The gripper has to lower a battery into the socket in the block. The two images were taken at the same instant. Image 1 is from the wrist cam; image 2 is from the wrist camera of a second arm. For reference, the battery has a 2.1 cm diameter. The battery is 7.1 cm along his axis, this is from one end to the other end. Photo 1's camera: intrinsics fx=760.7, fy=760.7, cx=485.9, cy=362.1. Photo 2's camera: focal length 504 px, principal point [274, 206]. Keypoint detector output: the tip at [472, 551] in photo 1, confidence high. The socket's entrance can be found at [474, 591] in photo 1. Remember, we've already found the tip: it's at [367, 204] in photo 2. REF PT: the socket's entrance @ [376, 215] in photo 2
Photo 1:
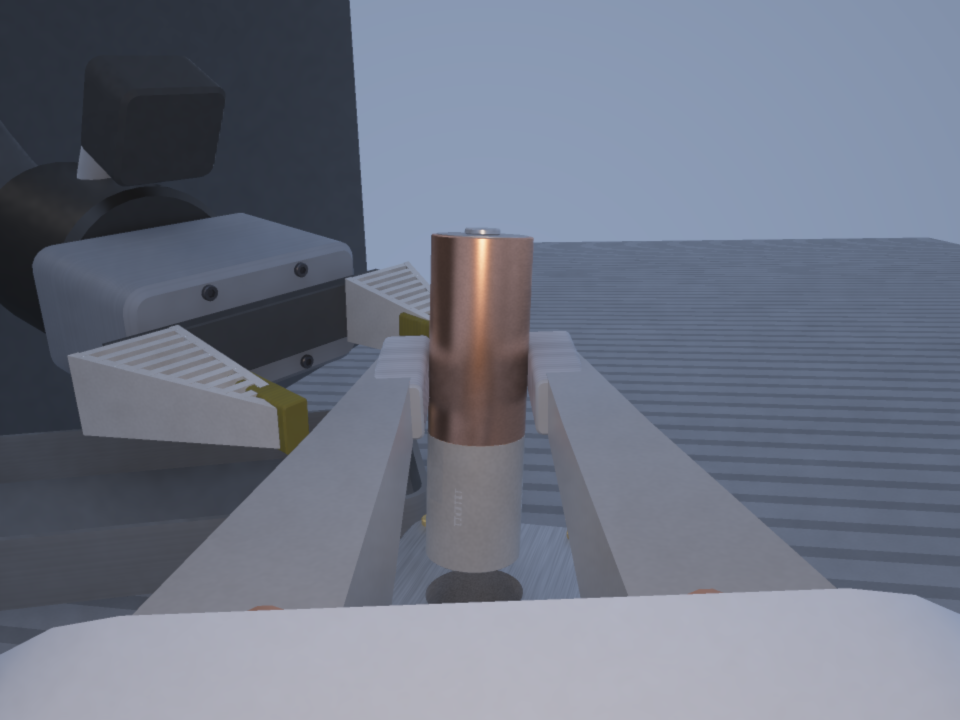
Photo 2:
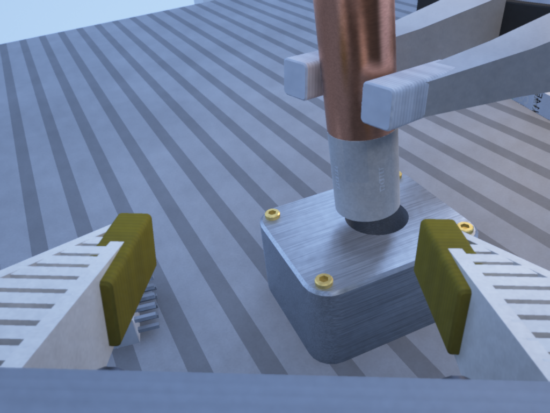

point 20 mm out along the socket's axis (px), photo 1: [471, 507]
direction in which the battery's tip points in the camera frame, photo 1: [-0.03, 0.98, 0.21]
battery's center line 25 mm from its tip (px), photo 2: [362, 134]
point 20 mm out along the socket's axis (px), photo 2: [377, 164]
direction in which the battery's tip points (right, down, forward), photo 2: [0.15, 0.83, 0.53]
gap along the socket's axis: 7 mm
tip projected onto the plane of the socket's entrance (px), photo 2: [367, 221]
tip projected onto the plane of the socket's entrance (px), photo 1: [473, 580]
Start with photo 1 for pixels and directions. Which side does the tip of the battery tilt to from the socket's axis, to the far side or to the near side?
near side
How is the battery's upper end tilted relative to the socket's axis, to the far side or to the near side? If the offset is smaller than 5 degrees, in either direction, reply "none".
none
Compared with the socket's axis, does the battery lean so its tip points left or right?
left
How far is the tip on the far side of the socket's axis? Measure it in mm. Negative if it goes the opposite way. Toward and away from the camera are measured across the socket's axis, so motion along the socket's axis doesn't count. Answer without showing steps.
5
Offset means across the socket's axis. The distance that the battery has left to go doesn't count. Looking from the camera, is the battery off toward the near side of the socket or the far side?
Far side
